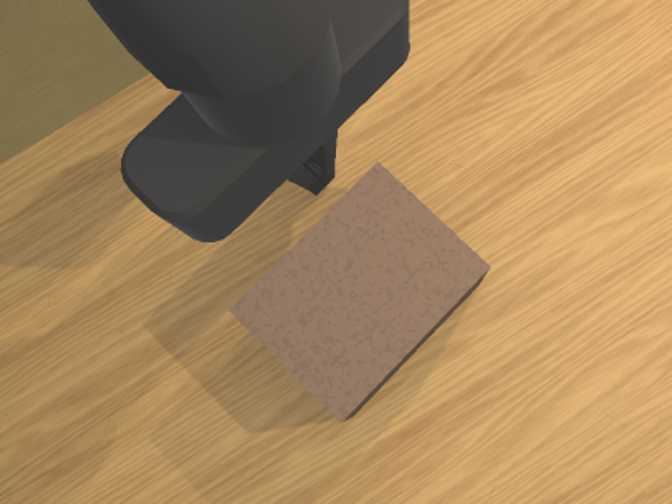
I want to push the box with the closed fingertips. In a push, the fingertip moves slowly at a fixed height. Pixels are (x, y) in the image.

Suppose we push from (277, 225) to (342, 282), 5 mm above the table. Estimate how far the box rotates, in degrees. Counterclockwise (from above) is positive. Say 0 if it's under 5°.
0
